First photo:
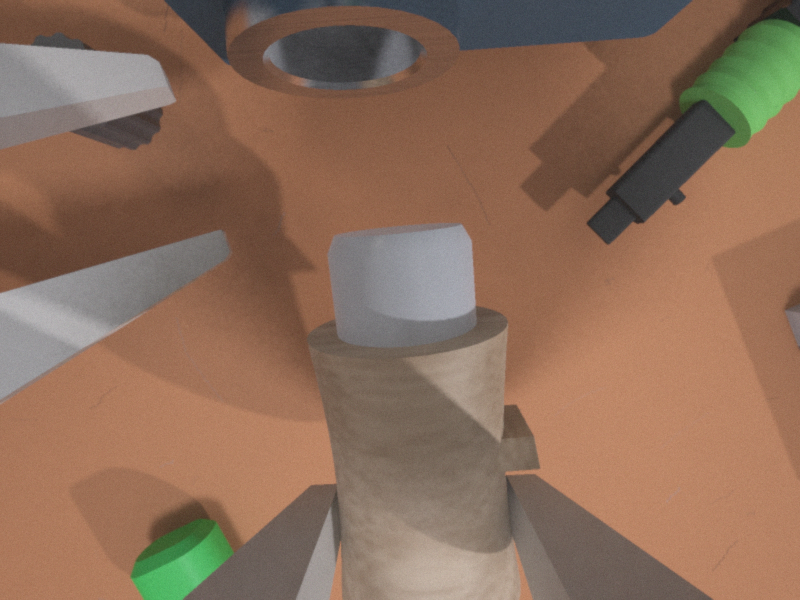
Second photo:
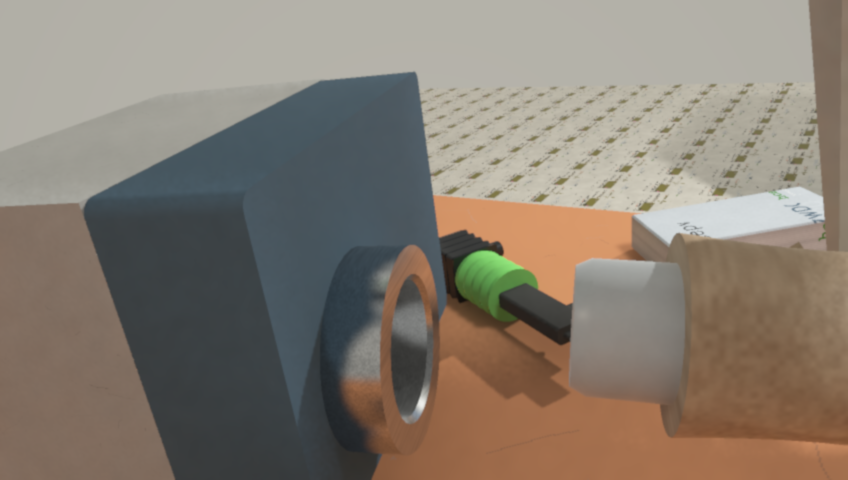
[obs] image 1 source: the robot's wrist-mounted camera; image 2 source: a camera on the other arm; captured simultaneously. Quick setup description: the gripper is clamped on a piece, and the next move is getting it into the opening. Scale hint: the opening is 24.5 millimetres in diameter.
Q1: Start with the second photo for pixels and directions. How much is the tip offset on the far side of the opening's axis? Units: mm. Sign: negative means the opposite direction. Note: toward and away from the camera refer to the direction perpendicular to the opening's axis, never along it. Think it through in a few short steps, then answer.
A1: The second photo: tip at [572, 325], opening at [414, 347]
The first photo: tip at [397, 229], opening at [346, 62]
Let g be the gap along the axis, d the offset away from the second photo's camera, and s the offset downward in the second photo
s ≈ -4.4 mm
In the second photo it looks 27.8 mm out along the axis: 0.96 g + 0.28 d + 0.01 s = 27.8
In the first photo it looks 6.6 mm across the axis (right is positive): 0.9 d - 0.44 s = 6.6
Solving: g = 27.5 mm, d = 5.2 mm
Answer: 5.2

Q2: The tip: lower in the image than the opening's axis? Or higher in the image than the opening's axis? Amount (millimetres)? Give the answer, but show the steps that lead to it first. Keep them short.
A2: Tip at [572, 325], opening at [414, 347]
Gap along the axis ≈ 27.5 mm
Pushed straight in, it lands at [422, 323]
Its miss has a component of 24.0 px up in the image
Scale that way ≈ 5.51 px/mm
Offset = 24.0 / 5.51 = 4.4 mm
Answer: 4.4 mm higher

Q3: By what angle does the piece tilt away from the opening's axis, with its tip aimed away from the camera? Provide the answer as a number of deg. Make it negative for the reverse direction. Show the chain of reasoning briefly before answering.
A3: If it were straight, the piece would be seen about 87° from end-on
It's seen about 91° from end-on
Its rear end leans 91 - 87 = 4° away from the camera, so its tip points towards the camera
Answer: -4

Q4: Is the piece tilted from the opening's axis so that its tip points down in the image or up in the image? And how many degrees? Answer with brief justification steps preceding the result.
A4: Tip at [572, 325]
30 mm back along its center line: [755, 339]
If it were straight, that would be at [759, 327]
The difference has a component of 12.6 px down in the image
At about 6.1 px/mm, that's 12.6 / 6.1 = 2.1 mm
Its rear end leans asin(2.1 / 30) = 4° that way, so its tip points up in the image
Answer: 4 deg up
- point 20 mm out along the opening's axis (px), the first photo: [355, 187]
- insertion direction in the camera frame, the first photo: [-0.06, -0.99, -0.11]
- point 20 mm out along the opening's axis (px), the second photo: [526, 349]
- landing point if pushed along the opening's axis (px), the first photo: [387, 57]

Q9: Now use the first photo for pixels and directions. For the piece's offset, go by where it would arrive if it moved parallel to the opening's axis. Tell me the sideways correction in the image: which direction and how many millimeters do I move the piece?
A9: Left, 6.7 mm

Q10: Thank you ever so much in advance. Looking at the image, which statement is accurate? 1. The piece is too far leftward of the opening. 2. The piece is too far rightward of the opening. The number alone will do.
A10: 2

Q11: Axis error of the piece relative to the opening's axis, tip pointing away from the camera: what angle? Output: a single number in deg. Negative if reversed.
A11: -6

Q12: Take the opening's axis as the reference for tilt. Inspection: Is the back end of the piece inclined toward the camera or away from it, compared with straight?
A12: The back end is inclined 6° away from the camera.
